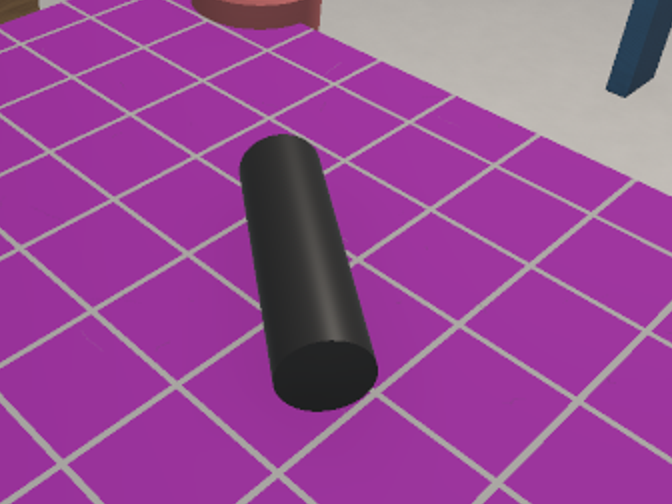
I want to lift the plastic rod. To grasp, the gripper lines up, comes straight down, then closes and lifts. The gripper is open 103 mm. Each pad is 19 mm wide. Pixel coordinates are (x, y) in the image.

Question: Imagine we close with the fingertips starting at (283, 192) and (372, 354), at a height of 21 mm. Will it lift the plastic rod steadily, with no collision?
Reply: No
